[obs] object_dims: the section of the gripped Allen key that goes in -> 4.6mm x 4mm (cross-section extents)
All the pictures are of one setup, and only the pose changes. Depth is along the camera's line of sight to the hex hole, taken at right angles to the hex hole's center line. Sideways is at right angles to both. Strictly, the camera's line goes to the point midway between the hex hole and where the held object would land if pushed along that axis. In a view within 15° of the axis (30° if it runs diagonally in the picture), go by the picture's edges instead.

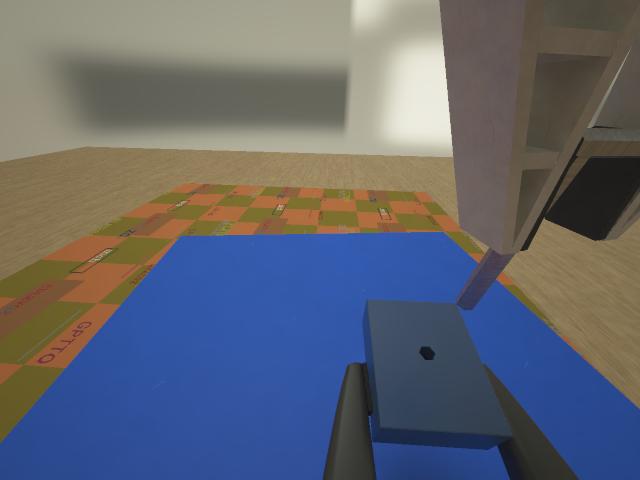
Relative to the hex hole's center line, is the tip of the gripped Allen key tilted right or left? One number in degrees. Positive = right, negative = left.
-2

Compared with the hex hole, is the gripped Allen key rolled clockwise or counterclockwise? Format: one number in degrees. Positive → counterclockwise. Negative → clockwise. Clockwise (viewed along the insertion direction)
11

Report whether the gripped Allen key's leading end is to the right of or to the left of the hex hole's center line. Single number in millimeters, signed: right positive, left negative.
1

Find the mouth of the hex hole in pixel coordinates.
(427, 353)

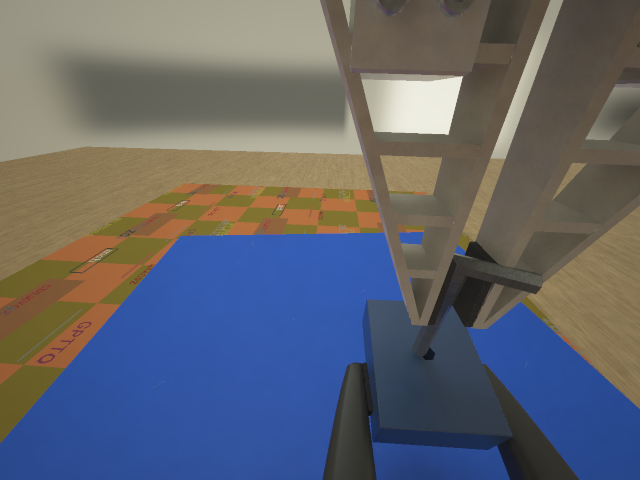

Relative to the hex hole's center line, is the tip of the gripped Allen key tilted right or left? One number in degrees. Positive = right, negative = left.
1

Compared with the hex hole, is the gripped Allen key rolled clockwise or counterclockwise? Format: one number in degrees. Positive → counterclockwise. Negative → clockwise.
-21

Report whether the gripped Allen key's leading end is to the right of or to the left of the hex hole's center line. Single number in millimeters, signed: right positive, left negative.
-2

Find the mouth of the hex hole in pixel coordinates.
(427, 353)

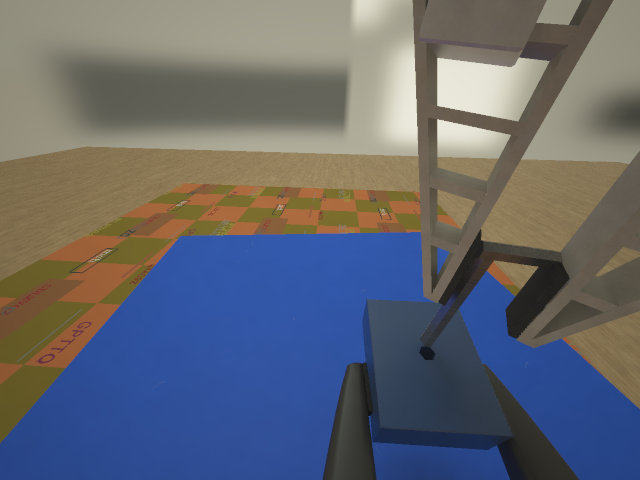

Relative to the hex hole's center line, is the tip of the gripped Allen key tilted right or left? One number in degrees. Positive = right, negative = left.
-3

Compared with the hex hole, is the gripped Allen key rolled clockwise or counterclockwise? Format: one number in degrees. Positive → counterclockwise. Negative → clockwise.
-5

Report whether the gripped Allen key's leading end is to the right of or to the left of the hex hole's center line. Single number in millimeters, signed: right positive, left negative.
-2

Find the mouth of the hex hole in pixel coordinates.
(427, 353)
